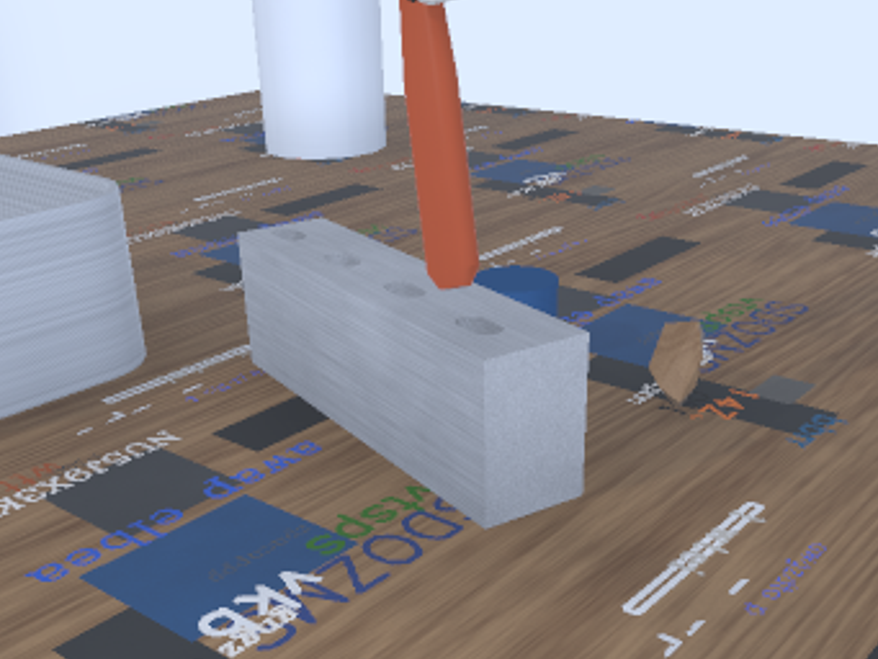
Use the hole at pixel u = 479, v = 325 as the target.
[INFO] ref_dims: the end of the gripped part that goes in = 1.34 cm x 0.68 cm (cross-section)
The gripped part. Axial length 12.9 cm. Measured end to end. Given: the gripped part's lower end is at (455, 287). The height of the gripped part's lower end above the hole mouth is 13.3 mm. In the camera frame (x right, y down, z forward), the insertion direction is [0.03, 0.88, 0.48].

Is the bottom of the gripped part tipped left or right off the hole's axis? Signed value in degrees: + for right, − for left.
6

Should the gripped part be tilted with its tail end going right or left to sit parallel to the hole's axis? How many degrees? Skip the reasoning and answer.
right, 6°

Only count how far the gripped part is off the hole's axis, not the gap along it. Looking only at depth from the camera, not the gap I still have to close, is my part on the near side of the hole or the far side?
It's on the near side.

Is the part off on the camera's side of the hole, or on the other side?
the camera's side

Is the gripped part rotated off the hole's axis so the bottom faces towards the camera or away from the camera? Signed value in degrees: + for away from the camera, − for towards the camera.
-21

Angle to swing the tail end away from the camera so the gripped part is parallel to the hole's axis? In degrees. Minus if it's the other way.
-21

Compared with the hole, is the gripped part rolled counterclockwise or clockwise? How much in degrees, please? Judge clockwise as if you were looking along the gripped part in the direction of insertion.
counterclockwise, 18°
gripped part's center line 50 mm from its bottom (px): (427, 55)
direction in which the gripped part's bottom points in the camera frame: [0.13, 0.98, 0.14]
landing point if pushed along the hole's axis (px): (456, 343)
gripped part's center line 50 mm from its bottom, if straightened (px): (450, 47)
